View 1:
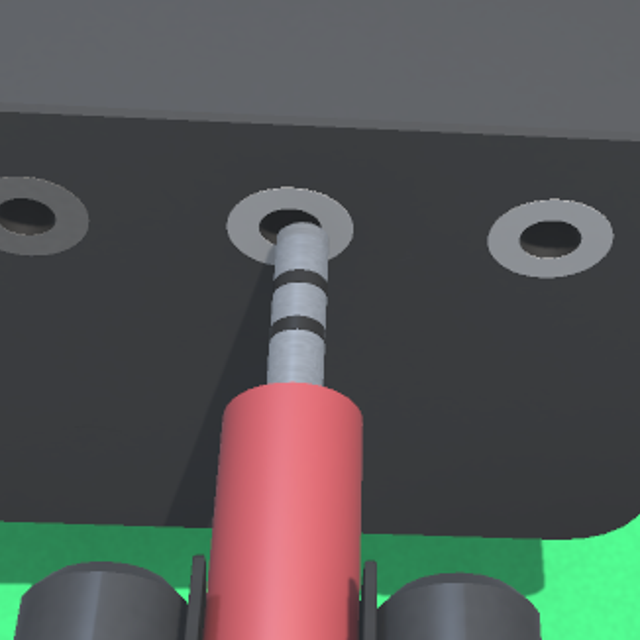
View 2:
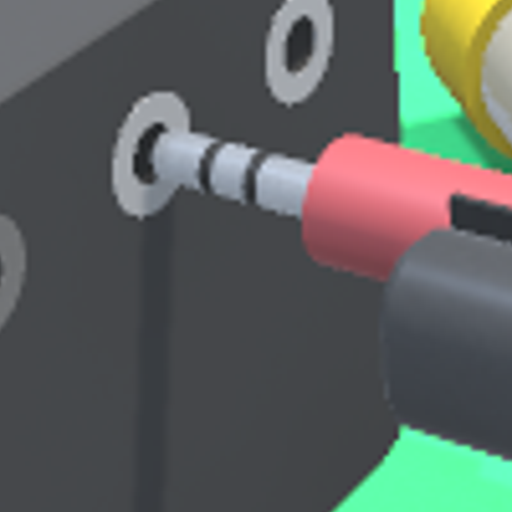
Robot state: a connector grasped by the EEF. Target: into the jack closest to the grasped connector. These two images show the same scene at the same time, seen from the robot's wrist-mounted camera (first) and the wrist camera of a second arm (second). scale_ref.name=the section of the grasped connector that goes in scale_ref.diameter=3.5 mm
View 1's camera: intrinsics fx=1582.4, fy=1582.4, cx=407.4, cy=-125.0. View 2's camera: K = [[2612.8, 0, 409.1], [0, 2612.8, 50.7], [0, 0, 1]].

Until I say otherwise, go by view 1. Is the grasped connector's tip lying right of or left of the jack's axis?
Right
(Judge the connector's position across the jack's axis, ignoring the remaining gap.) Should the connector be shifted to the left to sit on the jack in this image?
Yes
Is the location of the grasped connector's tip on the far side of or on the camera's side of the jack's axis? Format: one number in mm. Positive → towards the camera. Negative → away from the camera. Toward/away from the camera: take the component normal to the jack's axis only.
0
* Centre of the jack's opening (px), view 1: (290, 228)
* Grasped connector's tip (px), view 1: (303, 233)
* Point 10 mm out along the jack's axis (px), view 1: (282, 358)
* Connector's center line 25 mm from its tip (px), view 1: (282, 601)
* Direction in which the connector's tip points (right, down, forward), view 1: [-0.01, -0.64, 0.77]
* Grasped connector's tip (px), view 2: (162, 152)
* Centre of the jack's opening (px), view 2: (152, 153)
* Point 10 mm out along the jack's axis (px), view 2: (276, 187)
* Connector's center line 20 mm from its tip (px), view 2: (418, 221)
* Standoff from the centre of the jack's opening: 0 mm
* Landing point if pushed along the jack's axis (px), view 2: (160, 151)
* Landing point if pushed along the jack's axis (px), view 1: (303, 231)
